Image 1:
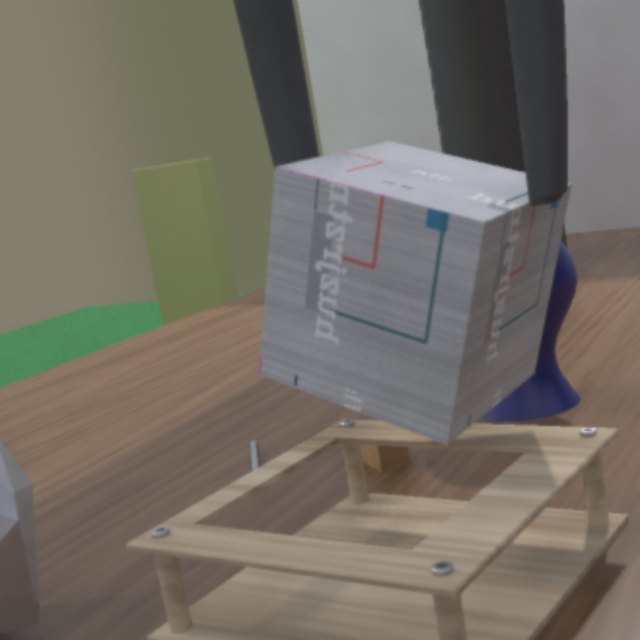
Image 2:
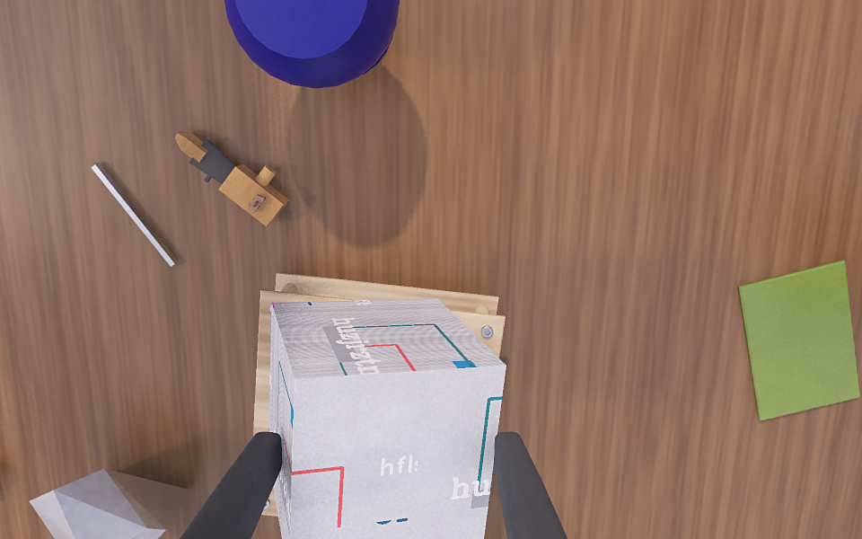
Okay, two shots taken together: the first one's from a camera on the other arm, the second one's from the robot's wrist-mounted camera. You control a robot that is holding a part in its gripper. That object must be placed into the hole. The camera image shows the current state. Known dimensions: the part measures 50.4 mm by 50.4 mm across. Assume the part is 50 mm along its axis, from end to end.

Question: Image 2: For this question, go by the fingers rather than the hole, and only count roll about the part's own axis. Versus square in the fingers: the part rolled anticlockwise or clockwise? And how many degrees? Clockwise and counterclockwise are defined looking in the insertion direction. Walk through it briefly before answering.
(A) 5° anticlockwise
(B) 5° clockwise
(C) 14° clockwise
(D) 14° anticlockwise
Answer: Across its leading end, its midline runs from [269, 382] to [430, 372]
Square in the fingers, that would run from [270, 390] to [430, 365]
So it's rolled about 5° clockwise
Answer: B

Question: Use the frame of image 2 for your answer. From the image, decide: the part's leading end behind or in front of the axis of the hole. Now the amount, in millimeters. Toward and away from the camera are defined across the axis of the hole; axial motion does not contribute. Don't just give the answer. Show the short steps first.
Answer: Image 2: leading end at [353, 377], hole at [361, 423]
Image 1: leading end at [402, 374], hole at [368, 484]
Let g be the gap along the axis, d the offset away from image 2's camera, and s the offset to the right in image 2
s ≈ -6.0 mm
In image 2 it looks -12.9 mm out along the axis: 0.47 g + 0.88 d + 0.02 s = -12.9
In image 1 it looks 25.3 mm out along the axis: 0.94 g - 0.25 d - 0.24 s = 25.3
Solving: g = 18.8 mm, d = -24.6 mm
Answer: 24.6 mm in front

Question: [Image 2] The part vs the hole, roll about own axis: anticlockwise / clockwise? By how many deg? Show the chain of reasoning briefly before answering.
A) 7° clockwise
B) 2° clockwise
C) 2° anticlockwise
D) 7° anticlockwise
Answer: Across its leading end, its midline runs from [269, 382] to [430, 372]
Matched to the hole, that would run from [269, 380] to [430, 374]
So it's rolled about 2° anticlockwise
Answer: C
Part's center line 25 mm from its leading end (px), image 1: [415, 279]
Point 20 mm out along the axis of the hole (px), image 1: [354, 401]
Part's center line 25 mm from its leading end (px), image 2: [373, 417]
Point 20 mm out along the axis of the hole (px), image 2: [354, 453]
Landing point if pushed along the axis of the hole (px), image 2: [360, 354]
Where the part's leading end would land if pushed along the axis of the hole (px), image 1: [413, 446]
